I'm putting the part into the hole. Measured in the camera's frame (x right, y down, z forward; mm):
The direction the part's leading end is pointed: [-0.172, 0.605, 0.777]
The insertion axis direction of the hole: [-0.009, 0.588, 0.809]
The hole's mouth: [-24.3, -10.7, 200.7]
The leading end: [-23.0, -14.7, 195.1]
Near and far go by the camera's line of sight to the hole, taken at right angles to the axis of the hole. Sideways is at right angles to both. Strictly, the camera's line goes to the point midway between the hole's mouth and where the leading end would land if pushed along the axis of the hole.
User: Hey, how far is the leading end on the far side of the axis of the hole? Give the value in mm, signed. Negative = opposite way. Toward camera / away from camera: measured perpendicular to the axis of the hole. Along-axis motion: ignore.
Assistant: -0.3

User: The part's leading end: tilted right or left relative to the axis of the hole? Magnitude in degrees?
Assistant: 10° left

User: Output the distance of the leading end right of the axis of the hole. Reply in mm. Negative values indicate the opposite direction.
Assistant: 1.2

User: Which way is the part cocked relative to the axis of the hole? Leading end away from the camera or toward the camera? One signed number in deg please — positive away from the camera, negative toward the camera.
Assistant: 0
